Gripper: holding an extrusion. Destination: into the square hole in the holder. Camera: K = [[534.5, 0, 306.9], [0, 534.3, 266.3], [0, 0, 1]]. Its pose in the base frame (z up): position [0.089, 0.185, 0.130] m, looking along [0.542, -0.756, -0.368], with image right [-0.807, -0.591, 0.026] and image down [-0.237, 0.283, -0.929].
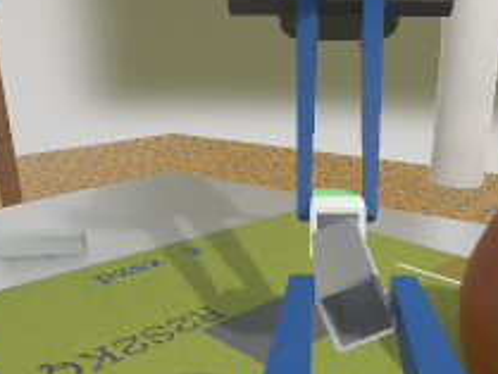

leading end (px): [341, 245]
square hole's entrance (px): [337, 233]
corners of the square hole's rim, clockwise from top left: [317, 213], [358, 213], [357, 252], [317, 252]
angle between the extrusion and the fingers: 8°
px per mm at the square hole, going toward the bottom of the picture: 2.4
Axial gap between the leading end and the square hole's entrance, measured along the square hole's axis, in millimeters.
Hard to tell when looking along the axis: about 40 to 63 mm. A side view would help.
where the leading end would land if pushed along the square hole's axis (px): [337, 213]
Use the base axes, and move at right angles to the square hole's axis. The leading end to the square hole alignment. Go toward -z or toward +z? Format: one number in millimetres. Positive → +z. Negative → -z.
-8.3
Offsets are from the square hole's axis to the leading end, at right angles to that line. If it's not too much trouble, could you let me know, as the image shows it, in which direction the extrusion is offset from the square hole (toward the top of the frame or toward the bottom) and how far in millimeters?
Toward the top of the frame, 8.4 mm
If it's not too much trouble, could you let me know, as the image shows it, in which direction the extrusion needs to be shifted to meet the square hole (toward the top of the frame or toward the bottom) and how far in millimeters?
Toward the bottom of the frame, 8.4 mm
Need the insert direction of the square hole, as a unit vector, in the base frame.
[0.56, -0.82, -0.06]
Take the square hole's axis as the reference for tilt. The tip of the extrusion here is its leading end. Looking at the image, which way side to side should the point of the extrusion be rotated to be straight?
Right
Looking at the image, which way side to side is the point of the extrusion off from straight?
Left
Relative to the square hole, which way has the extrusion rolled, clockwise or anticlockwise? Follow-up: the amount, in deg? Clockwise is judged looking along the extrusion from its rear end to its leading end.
23° anticlockwise
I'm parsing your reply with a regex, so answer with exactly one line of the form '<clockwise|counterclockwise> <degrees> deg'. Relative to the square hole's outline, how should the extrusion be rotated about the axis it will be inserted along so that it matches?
clockwise 23 deg
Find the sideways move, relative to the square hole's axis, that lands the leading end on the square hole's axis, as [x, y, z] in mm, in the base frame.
[-0.5, 0.3, -8.3]
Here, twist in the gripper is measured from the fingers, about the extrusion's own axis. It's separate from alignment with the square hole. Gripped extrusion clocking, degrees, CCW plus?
+23°
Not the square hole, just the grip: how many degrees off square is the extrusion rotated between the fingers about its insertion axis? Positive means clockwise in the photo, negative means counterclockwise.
-23°
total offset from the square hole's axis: 8.4 mm
